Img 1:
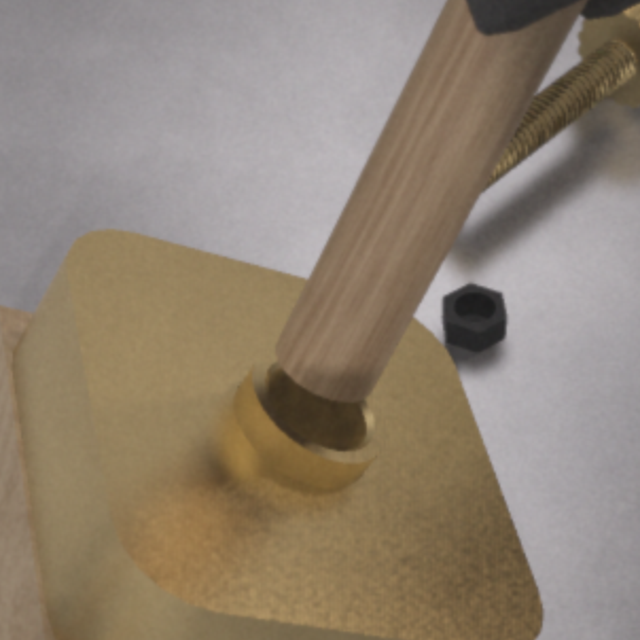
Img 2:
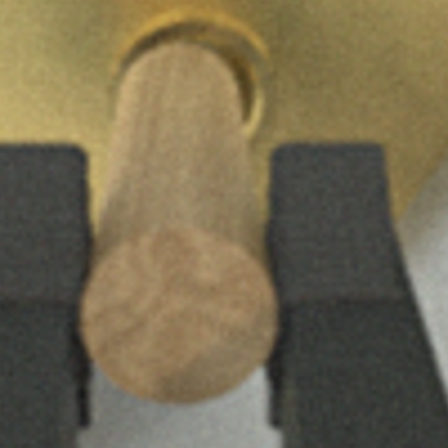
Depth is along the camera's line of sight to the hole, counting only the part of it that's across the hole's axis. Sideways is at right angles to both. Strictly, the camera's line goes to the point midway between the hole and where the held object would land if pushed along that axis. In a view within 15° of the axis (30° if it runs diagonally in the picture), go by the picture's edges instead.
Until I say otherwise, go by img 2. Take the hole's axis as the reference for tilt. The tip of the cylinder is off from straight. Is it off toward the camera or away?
away
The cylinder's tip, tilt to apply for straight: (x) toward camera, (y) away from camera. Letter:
x
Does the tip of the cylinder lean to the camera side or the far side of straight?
It leans to the far side, by 8°.
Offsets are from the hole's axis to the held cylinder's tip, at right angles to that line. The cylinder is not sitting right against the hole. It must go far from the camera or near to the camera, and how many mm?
Far from the camera, by 1.9 mm.
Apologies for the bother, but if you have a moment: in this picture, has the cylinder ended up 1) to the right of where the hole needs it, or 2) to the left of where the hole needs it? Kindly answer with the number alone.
2
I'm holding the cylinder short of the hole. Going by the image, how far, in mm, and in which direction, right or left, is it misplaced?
1.7 mm, left
